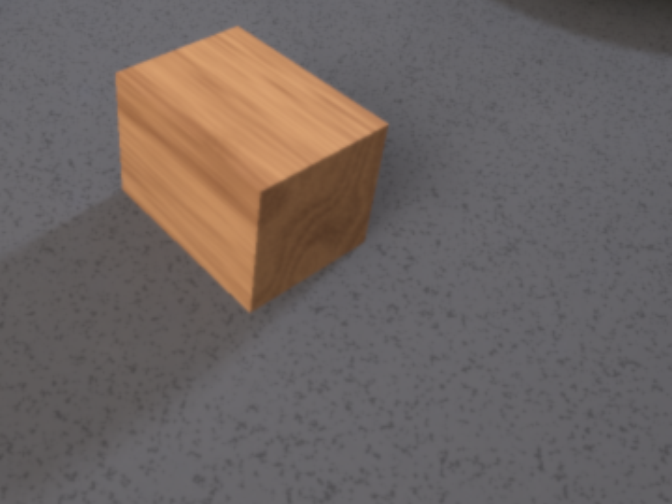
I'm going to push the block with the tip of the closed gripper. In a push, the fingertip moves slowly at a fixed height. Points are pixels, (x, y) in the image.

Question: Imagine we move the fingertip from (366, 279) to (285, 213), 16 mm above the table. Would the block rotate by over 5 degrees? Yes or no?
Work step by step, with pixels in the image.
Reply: In the image, it goes mostly left.
The center of mass is at (243, 159). Projected to the push's height, it's at (242, 176).
The push's line passes through the center of mass.
Pushing left, through the center of mass, slides it with almost no turn.
Answer: No
